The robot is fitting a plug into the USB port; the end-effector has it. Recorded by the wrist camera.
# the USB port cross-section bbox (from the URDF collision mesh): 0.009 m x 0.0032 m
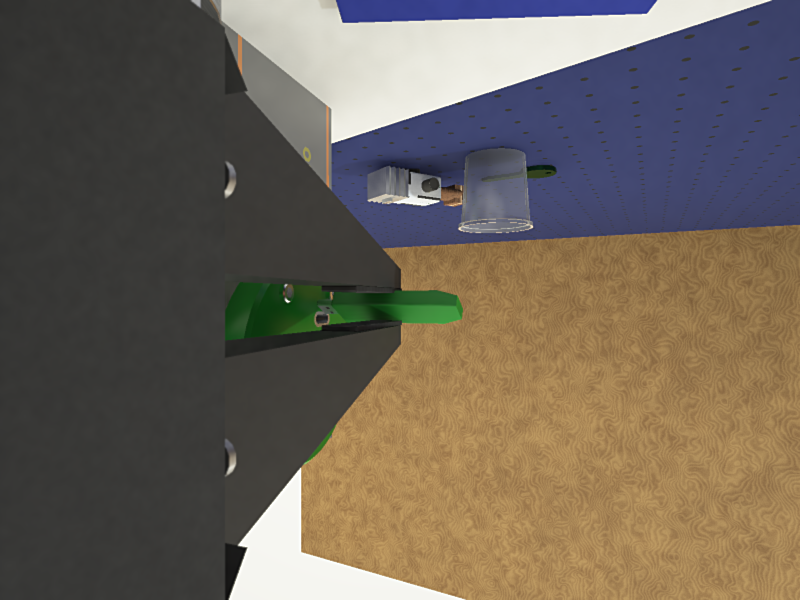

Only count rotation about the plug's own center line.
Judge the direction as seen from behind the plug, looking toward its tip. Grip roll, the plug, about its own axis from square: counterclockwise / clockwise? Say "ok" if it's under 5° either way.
Clockwise
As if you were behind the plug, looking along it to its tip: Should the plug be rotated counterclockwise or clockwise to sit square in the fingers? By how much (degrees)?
Counterclockwise, 27°
